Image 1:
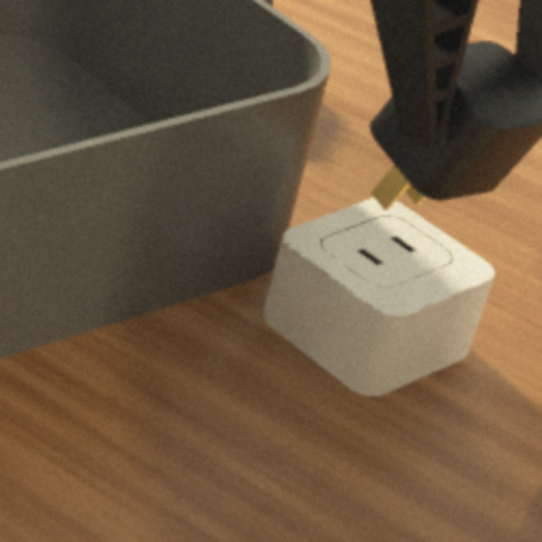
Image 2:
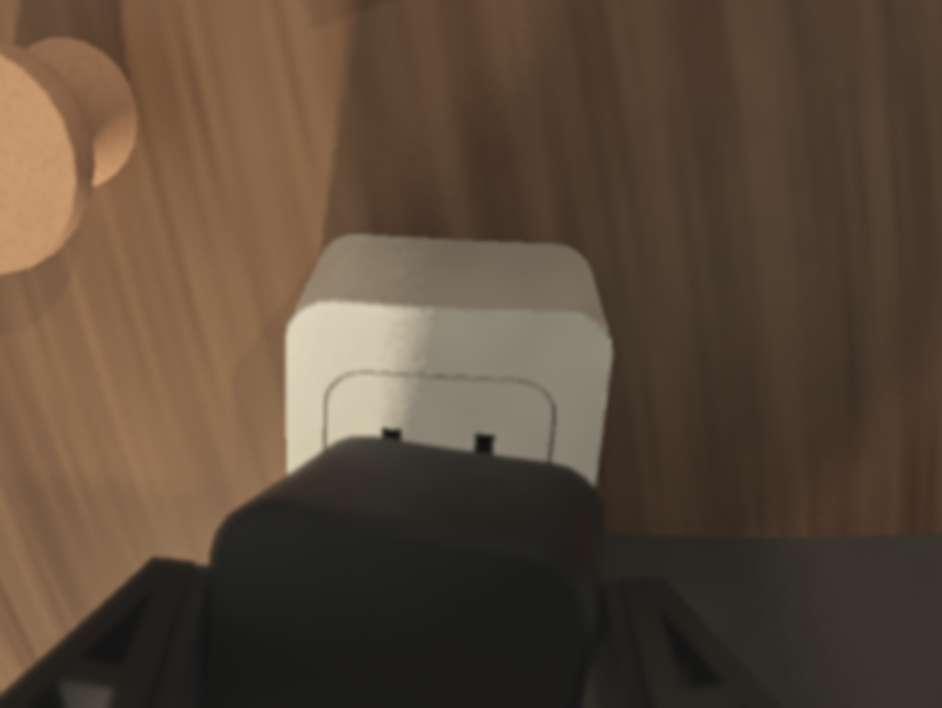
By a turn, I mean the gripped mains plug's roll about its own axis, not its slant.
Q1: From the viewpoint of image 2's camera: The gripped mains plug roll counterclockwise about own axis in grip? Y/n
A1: no
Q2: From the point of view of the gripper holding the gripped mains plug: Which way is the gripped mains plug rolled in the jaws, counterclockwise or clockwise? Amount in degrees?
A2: 5 degrees clockwise
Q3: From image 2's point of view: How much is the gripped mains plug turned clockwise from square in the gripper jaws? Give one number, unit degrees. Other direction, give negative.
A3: +5
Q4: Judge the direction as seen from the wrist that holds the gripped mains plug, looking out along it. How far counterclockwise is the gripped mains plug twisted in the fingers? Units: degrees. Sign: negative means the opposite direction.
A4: -5
